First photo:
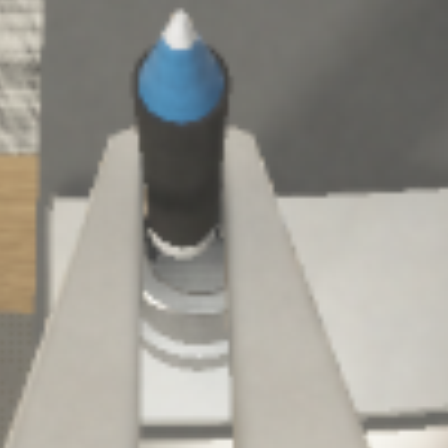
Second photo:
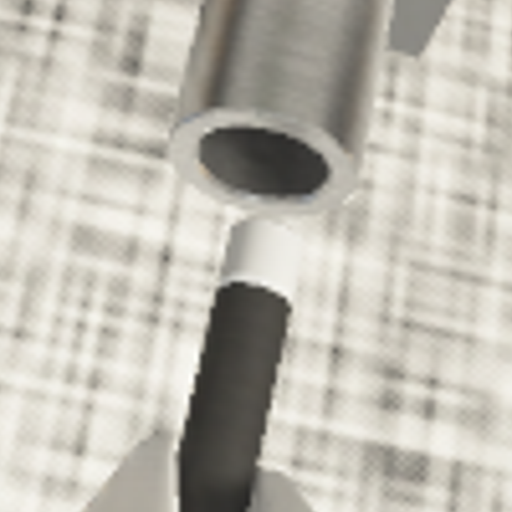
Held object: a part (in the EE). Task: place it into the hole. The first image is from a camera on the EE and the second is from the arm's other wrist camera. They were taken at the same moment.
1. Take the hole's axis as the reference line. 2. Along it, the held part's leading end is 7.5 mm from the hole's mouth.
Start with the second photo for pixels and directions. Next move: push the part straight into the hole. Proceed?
Yes. It's lined up and straight, so guide it straight in.
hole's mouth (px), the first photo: (200, 239)
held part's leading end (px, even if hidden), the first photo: (183, 228)
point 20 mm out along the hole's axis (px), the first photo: (201, 210)
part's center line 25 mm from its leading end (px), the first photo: (182, 188)
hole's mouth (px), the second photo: (261, 167)
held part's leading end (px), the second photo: (268, 231)
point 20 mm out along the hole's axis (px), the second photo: (225, 326)
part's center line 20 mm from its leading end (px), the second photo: (231, 397)
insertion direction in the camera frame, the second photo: [0.23, -0.89, 0.39]
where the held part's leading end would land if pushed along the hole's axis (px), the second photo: (281, 173)
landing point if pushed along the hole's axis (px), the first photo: (183, 238)

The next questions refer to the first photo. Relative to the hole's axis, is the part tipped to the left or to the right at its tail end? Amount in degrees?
0°
